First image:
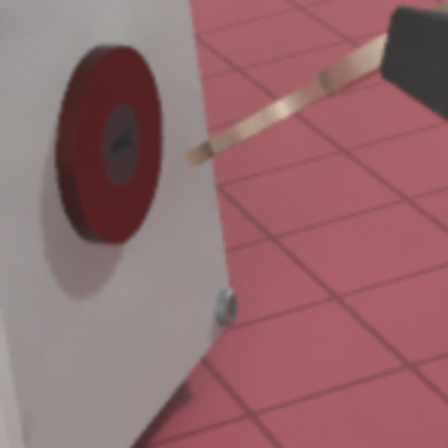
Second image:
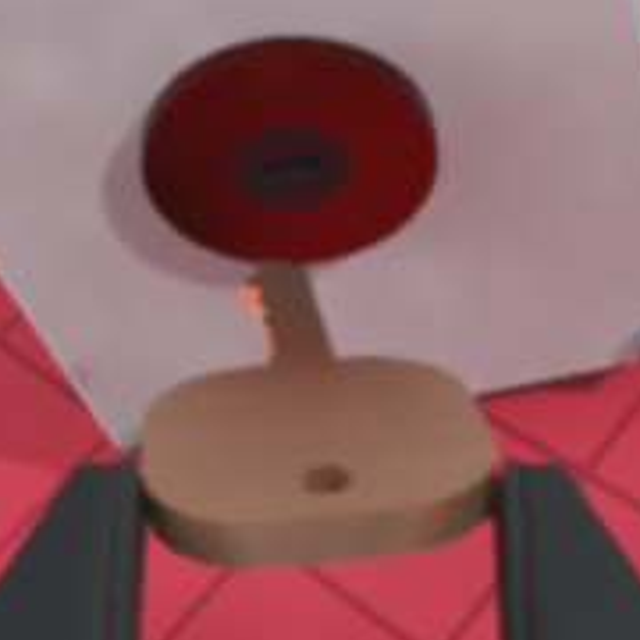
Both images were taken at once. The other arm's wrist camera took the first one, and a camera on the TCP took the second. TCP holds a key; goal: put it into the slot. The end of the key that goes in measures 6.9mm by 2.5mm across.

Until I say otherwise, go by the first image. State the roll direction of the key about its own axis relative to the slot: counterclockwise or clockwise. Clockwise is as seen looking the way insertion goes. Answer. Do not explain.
Clockwise
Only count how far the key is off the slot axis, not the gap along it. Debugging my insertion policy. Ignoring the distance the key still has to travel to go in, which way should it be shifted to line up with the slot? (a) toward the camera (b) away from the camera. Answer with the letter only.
b
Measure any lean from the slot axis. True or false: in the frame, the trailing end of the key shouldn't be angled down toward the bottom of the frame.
False
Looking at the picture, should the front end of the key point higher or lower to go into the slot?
higher
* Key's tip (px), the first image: (189, 160)
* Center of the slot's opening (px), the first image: (121, 144)
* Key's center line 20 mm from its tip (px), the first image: (297, 101)
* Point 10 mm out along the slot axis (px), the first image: (178, 148)
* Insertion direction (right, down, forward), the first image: [-0.88, 0.02, 0.48]
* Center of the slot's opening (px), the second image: (290, 169)
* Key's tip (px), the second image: (269, 273)
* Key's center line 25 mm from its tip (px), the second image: (296, 376)
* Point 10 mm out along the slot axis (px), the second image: (293, 240)
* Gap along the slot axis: 13 mm
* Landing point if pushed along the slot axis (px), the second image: (267, 179)
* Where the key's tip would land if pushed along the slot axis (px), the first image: (114, 155)
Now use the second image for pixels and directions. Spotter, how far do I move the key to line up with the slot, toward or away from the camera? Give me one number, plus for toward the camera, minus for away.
+1 mm
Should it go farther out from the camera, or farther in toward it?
Farther in toward the camera, 1 mm.
